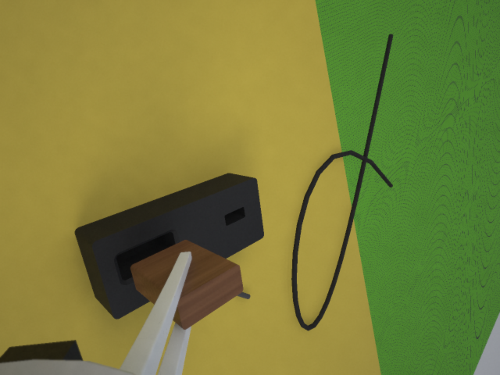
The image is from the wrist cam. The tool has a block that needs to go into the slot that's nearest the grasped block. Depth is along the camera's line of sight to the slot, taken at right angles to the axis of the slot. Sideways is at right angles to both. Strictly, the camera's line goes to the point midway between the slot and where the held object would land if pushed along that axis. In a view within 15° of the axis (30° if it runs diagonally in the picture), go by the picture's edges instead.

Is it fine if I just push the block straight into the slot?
Yes. It's lined up and straight, so push it straight in.
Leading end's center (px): [163, 264]
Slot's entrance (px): [150, 256]
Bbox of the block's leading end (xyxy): [129, 238, 192, 291]
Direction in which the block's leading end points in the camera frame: [-0.68, -0.14, 0.72]
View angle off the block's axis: 35°
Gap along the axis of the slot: 14.7 mm
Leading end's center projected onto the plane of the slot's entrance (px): [150, 255]
